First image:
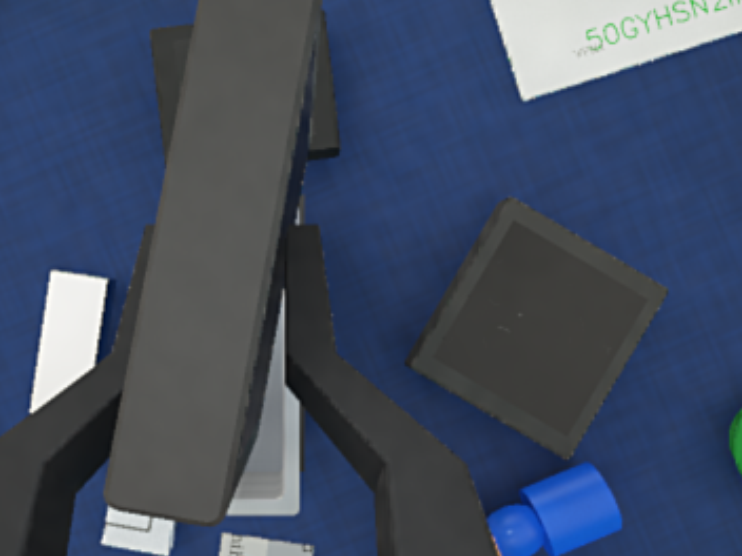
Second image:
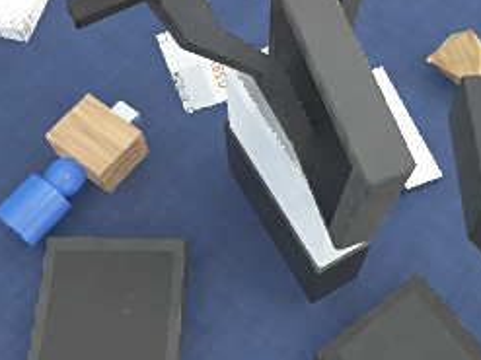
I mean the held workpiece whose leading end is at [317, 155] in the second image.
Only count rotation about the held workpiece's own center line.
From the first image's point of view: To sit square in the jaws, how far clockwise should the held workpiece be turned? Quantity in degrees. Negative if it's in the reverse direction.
-10
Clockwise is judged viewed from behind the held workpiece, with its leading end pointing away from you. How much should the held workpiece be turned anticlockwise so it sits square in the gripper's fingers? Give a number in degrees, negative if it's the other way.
10
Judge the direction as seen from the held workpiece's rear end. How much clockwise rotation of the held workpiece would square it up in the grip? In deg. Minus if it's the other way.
-10
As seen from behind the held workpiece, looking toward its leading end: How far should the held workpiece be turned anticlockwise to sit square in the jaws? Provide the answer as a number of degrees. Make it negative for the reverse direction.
10
